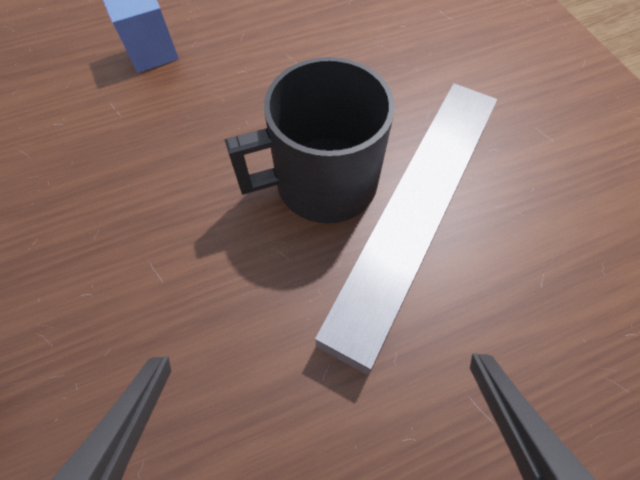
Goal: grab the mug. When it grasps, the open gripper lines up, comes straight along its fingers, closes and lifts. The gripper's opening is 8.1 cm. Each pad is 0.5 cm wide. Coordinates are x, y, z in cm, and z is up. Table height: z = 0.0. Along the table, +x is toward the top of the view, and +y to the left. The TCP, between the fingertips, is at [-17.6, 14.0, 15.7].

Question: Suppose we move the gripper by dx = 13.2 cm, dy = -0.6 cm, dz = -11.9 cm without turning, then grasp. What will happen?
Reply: It slips out as the fingers close.
